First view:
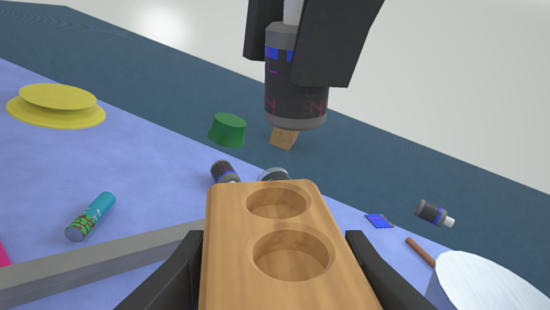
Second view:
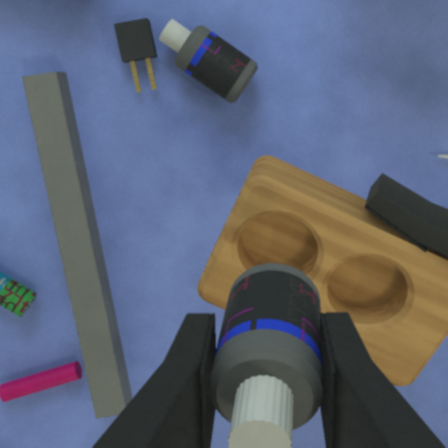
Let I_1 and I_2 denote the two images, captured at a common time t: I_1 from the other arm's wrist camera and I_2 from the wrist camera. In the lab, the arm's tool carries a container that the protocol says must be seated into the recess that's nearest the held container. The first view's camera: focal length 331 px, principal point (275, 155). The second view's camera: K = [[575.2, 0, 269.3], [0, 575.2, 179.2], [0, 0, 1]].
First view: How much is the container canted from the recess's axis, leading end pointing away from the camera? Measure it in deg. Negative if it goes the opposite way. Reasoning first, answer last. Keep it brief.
If it were straight, the container would be seen about 72° from end-on
It's seen about 70° from end-on
Its back end leans 72 - 70 = 2° nearer to the camera, so its leading end points further from the camera
=> +2

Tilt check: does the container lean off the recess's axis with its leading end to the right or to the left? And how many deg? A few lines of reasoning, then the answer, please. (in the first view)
Leading end at (294, 121)
30 mm back along its center line: (299, 43)
If it were straight, that would be at (298, 42)
The difference has a component of 0.7 px to the right
At about 2.76 px/mm, that's 0.7 / 2.76 = 0.3 mm
Its back end leans asin(0.3 / 30) = 1° that way, so its leading end points to the left
=> Left, 1°

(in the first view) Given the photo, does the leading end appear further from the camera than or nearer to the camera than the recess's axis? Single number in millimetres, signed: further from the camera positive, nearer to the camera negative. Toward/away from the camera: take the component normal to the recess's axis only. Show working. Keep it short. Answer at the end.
The first view: leading end at (294, 121), recess at (276, 198)
The second view: leading end at (274, 298), recess at (276, 253)
Let g be the gap along the axis, d the offset away from the first view's camera, and s the offset to the right in the first view
s ≈ 6.4 mm
In the first view it looks 30.8 mm out along the axis: 0.85 g + 0.52 d - 0.01 s = 30.8
In the second view it looks 1.9 mm across the axis (right is positive): -0.9 d + 0.43 s = 1.9
Solving: g = 35.7 mm, d = 0.9 mm
=> +0.9

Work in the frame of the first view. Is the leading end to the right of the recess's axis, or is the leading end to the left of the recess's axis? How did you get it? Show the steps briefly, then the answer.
Leading end at (294, 121), recess at (276, 198)
Gap along the axis ≈ 35.6 mm
Pushed straight in, it lands at (290, 198)
Its miss has a component of 14.4 px to the right
Scale that way ≈ 2.26 px/mm
Offset = 14.4 / 2.26 = 6.4 mm
=> Right

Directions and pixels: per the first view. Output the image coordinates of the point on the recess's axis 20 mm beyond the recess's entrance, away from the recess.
(277, 157)

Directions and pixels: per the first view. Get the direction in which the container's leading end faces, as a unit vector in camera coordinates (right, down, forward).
[-0.03, 0.90, 0.44]

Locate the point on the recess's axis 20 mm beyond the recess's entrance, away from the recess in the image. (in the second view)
(270, 285)

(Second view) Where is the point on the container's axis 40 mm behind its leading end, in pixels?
(263, 410)

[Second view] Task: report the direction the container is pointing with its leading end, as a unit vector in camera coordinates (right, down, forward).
[0.07, -0.39, 0.92]

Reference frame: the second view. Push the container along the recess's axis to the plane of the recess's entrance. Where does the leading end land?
(285, 238)

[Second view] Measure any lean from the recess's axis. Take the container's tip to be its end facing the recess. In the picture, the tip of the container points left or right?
left

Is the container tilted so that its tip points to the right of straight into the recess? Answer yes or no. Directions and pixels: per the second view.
no
